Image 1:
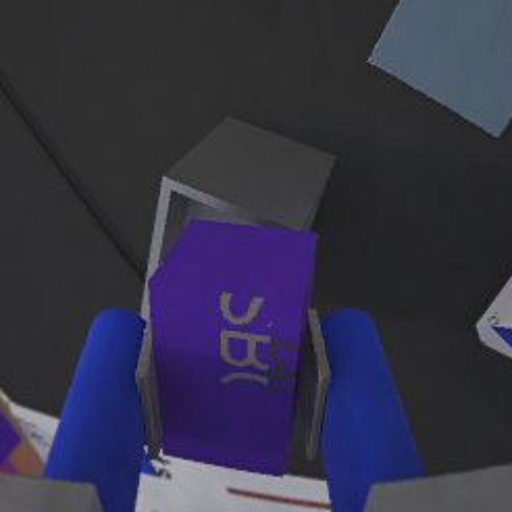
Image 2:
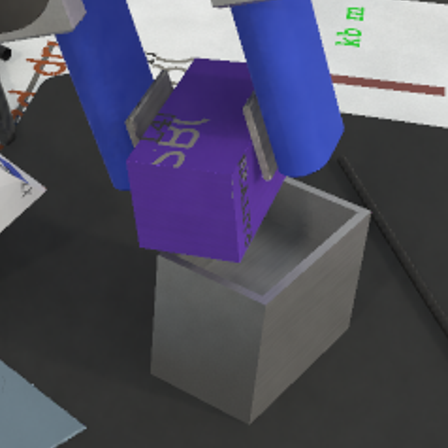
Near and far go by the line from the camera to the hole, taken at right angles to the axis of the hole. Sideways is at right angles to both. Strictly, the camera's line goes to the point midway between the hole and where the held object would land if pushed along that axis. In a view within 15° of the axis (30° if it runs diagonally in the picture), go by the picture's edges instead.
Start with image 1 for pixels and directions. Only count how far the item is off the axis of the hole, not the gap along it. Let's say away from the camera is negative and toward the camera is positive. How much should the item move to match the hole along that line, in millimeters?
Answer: -5.4 mm
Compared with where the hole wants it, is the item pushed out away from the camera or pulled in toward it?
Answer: Pulled in
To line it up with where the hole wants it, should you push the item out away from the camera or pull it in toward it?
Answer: Push out
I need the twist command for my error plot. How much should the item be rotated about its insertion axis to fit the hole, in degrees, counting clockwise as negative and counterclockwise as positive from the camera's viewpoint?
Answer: -14°
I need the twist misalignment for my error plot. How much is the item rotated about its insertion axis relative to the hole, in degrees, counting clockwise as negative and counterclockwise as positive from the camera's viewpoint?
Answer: 14°
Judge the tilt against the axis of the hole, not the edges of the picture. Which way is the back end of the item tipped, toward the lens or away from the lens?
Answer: Toward the lens
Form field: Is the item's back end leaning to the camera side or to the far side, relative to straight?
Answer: The back end leans 9° to the camera side.
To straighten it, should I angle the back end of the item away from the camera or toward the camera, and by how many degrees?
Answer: Away from the camera, 9 degrees
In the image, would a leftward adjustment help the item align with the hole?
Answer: Yes
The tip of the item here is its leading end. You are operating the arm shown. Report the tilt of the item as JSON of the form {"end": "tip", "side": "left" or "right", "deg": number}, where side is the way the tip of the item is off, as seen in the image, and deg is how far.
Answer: {"end": "tip", "side": "left", "deg": 5}
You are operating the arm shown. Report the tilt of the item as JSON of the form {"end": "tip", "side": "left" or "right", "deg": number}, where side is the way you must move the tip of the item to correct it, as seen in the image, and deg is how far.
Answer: {"end": "tip", "side": "right", "deg": 5}
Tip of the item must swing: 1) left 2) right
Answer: 2
